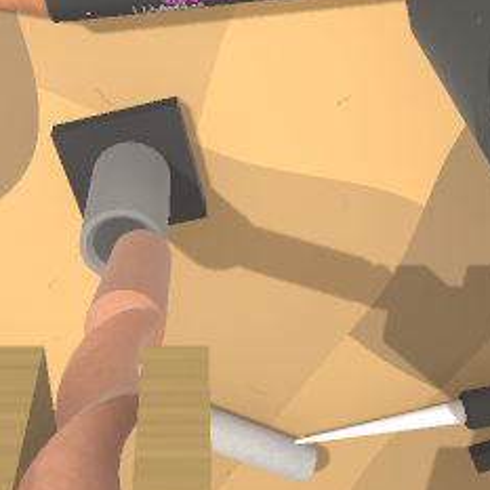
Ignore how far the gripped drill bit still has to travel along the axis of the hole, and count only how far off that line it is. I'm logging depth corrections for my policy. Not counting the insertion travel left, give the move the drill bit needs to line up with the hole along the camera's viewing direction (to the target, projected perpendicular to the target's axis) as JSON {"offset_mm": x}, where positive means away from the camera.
{"offset_mm": 1.2}
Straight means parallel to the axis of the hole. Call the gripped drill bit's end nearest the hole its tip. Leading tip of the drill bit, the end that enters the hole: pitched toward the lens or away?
Away
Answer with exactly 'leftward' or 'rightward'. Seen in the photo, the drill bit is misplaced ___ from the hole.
rightward
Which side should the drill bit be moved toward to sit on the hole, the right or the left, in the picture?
left
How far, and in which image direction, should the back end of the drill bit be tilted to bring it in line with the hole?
2° to the right
